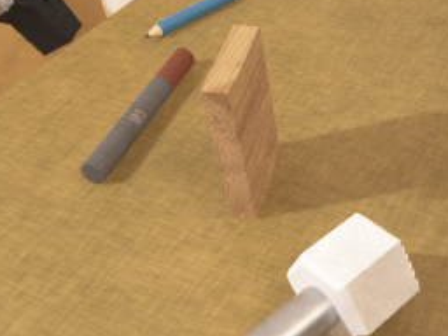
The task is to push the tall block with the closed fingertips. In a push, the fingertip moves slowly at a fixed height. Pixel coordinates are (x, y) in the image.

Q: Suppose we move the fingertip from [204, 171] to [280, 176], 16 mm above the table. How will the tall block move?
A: It slides, and turns counterclockwise by about 30° (seen from above).

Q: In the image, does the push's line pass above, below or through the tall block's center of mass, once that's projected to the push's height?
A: Below it

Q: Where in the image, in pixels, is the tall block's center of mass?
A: [245, 125]

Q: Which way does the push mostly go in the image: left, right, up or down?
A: right
